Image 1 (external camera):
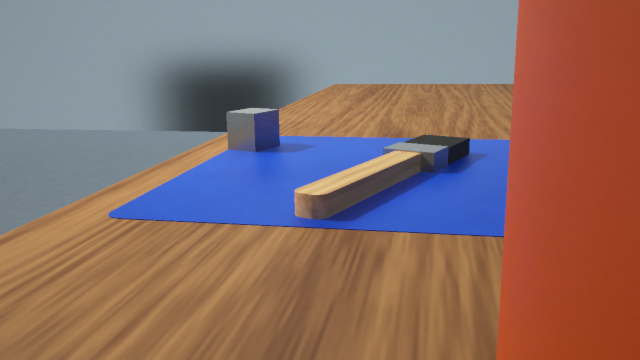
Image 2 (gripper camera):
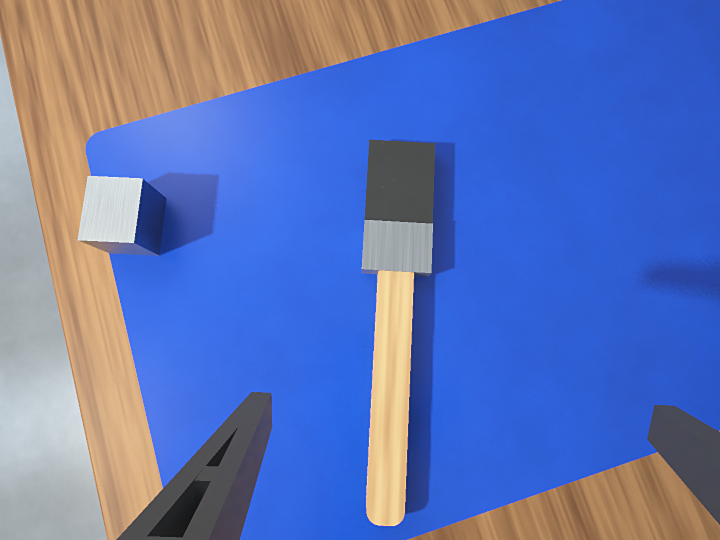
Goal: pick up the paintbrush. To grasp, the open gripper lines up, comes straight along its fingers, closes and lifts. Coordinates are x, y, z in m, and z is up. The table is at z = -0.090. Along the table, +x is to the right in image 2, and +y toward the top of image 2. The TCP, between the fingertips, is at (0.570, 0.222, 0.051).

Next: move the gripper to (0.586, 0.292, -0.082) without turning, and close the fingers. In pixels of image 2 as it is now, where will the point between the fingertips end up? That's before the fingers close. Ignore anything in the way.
(430, 244)

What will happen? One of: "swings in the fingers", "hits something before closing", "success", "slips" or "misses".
success

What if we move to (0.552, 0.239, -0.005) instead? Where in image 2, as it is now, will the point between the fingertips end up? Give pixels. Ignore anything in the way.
(370, 343)

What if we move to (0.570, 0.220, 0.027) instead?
(442, 411)

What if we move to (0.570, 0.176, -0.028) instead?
(419, 518)

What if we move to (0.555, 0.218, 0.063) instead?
(393, 445)

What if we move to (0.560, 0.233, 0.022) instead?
(401, 361)

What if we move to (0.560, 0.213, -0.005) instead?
(394, 420)

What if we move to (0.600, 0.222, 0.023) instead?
(545, 403)

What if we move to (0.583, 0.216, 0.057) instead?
(528, 448)
